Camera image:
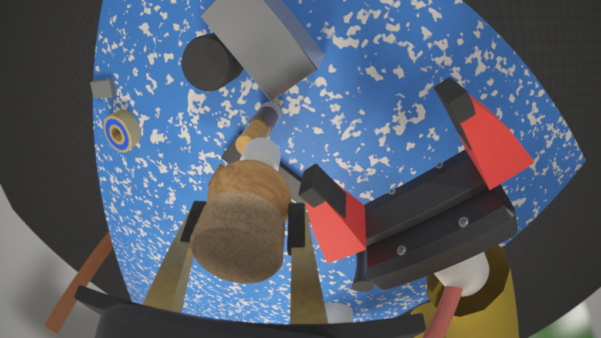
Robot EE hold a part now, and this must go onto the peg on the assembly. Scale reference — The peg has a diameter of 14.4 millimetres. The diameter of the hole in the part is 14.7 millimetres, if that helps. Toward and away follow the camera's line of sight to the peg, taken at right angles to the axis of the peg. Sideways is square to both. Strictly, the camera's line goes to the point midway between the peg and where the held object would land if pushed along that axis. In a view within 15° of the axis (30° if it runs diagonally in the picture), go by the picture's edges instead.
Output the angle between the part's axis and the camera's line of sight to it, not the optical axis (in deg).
28
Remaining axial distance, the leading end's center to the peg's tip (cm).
0.6 cm
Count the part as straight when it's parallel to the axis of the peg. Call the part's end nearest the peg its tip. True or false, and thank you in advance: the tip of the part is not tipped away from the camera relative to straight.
False
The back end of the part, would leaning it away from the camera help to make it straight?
Yes
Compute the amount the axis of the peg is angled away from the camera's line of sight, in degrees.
35
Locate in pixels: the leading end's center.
[262, 154]
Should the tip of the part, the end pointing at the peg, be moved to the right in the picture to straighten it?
Yes
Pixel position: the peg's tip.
[246, 146]
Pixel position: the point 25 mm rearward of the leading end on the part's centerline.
[255, 177]
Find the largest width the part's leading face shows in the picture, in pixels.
37
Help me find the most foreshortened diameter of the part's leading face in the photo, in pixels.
32
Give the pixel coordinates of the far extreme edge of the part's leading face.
[253, 167]
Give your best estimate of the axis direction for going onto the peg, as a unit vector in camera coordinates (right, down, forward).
[0.15, -0.55, 0.82]
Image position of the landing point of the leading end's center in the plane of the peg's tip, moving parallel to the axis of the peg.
[265, 148]
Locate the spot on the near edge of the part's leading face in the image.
[271, 139]
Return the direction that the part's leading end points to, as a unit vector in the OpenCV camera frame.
[0.00, -0.51, 0.86]
